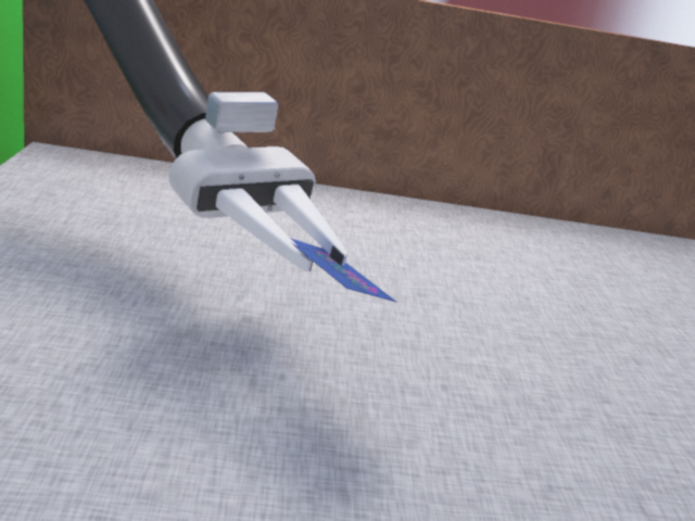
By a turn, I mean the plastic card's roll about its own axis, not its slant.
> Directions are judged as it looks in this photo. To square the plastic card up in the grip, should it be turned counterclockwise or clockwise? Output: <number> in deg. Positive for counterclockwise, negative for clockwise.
21
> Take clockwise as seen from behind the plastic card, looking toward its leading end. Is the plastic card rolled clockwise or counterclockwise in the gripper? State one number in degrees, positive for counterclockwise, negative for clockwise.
21
